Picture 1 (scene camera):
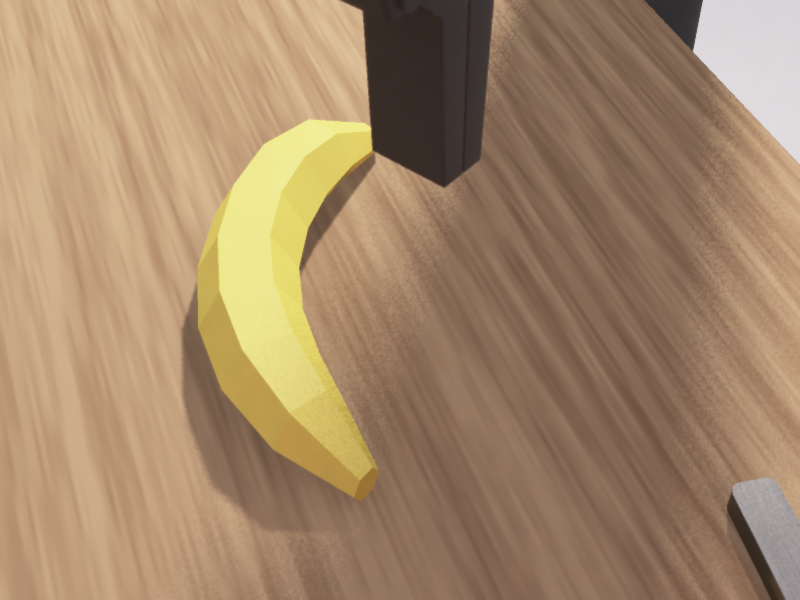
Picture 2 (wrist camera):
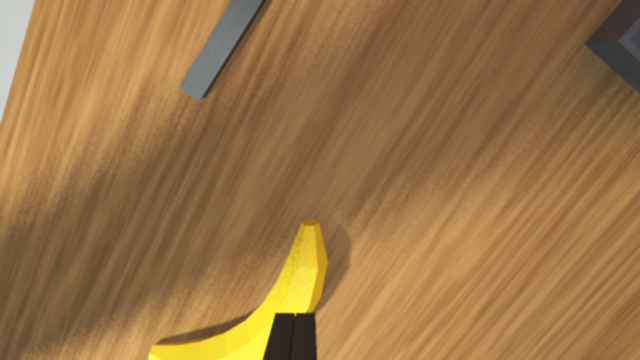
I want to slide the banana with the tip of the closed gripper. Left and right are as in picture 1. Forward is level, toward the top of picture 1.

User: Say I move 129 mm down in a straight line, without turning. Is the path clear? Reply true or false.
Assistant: true
